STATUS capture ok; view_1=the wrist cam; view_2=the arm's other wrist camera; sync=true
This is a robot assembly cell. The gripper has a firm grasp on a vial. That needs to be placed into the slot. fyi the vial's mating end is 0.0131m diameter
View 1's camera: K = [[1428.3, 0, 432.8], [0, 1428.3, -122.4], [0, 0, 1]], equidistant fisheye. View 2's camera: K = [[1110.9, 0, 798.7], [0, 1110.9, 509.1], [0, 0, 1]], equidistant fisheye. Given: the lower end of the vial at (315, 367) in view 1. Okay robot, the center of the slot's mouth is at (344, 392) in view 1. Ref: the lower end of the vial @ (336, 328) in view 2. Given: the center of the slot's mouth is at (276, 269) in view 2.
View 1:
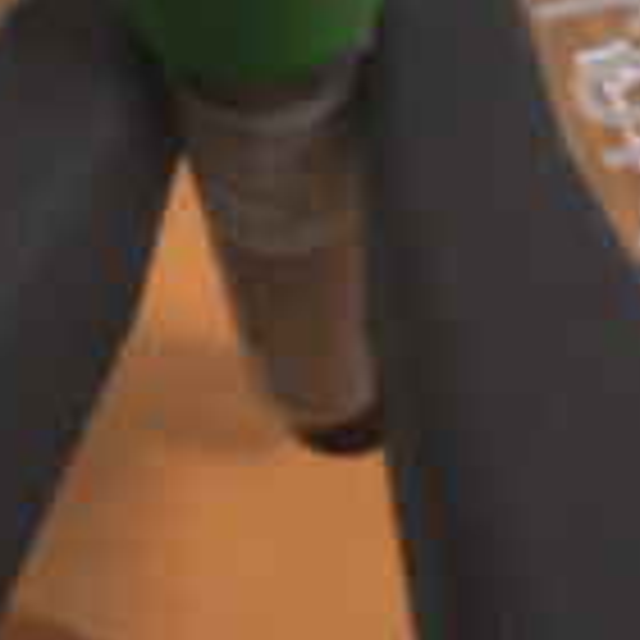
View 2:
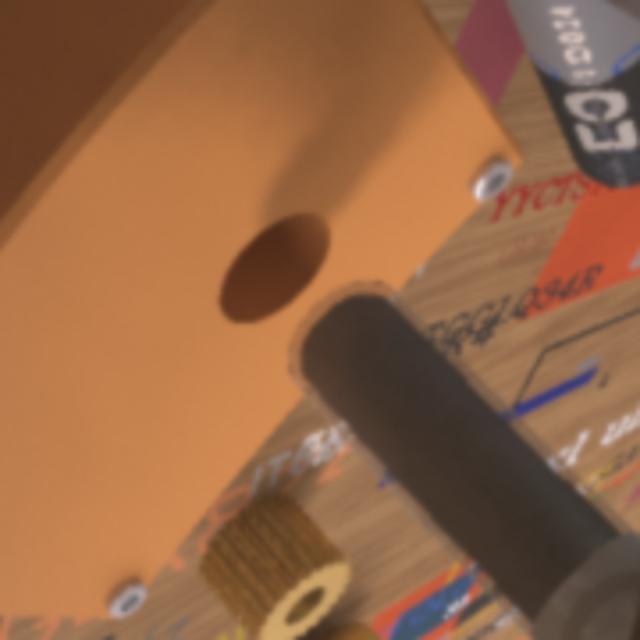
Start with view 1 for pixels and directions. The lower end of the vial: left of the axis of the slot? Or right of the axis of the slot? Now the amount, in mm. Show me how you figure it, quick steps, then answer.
Tip at (315, 367), slot at (344, 392)
Gap along the axis ≈ 12.5 mm
Pushed straight in, it lands at (320, 419)
Its miss has a component of 25.7 px left
Scale that way ≈ 9.87 px/mm
Offset = 25.7 / 9.87 = 2.6 mm
Answer: 2.6 mm left
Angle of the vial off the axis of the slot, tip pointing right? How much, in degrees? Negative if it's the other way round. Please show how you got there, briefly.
Tip at (315, 367)
50 mm back along its center line: (267, 60)
If it were straight, that would be at (286, 31)
The difference has a component of 20.5 px left
At about 15.38 px/mm, that's 20.5 / 15.38 = 1.3 mm
Its rear end leans asin(1.3 / 50) = 1° that way, so its tip points right
Answer: 1
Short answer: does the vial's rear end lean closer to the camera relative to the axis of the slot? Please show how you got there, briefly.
If it were straight, the vial would be seen about 26° from end-on
It's seen about 23° from end-on
Its rear end leans 26 - 23 = 3° closer to the camera, so its tip points farther from the camera
Answer: Yes
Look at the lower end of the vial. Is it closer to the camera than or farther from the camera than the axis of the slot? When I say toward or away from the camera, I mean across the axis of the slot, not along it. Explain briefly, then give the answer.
View 1: tip at (315, 367), slot at (344, 392)
View 2: tip at (336, 328), slot at (276, 269)
Let g be the gap along the axis, d the offset away from view 1's camera, and s the offset to the right in view 1
s ≈ -2.6 mm
In view 1 it looks 2.6 mm out along the axis: 0.42 g + 0.91 d + 0.02 s = 2.6
In view 2 it looks 8.4 mm out along the axis: 0.84 g + 0.44 d + 0.32 s = 8.4
Solving: g = 12.5 mm, d = -2.8 mm
Answer: Closer
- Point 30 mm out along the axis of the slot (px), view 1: (336, 245)
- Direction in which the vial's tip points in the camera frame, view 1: [-0.01, 0.68, 0.73]
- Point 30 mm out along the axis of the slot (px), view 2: (458, 462)
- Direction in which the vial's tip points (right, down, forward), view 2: [-0.73, -0.67, 0.14]
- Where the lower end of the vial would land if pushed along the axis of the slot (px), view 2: (265, 251)
